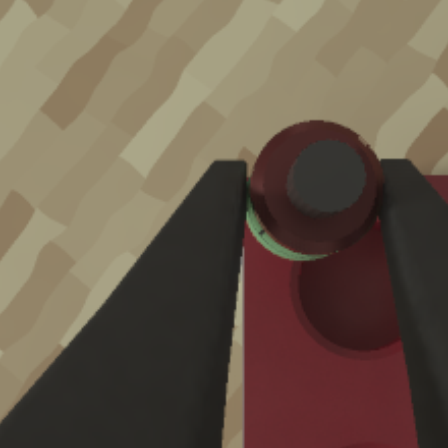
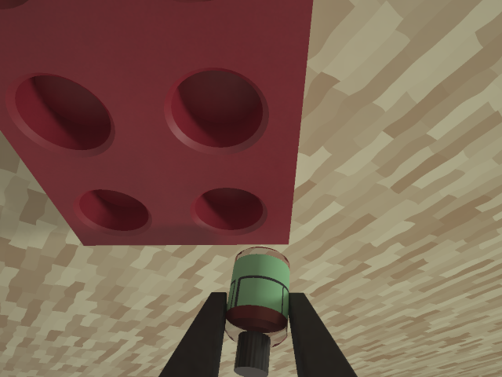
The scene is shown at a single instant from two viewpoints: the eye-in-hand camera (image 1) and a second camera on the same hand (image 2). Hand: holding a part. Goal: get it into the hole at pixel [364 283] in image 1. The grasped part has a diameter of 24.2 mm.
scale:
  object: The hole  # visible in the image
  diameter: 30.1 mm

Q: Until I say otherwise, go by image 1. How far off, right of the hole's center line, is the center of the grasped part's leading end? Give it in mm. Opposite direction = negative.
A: -15
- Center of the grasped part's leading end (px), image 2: [262, 260]
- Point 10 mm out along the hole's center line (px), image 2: [227, 232]
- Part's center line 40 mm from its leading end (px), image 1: [324, 180]
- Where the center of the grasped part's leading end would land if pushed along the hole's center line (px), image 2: [262, 234]

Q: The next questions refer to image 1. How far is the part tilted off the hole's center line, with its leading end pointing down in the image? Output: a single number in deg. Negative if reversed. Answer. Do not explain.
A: -3
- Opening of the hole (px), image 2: [228, 213]

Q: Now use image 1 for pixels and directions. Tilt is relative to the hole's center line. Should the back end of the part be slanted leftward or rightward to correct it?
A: It should be slanted leftward.

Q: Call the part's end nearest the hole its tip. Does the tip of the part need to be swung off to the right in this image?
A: Yes.

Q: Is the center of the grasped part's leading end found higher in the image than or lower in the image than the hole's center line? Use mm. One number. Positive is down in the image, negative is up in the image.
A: -16

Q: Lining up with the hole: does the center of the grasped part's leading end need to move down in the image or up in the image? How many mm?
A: Down, 16 mm
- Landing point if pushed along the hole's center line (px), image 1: [299, 213]
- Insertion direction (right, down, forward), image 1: [-0.03, 0.19, 0.98]
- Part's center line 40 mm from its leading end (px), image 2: [252, 355]
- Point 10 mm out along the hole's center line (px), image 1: [367, 280]
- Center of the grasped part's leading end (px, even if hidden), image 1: [299, 204]

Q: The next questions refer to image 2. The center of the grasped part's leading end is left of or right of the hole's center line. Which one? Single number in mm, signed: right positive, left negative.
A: 15

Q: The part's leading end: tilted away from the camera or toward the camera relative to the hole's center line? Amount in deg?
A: Away, 3°

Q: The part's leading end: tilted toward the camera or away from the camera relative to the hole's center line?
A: Away

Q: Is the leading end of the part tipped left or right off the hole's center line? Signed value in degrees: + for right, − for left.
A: 6

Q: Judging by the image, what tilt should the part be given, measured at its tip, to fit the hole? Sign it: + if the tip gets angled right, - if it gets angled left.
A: -6°

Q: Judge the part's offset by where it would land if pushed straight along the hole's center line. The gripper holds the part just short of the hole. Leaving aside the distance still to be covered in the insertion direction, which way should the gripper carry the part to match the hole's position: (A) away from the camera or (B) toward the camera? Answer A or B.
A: B
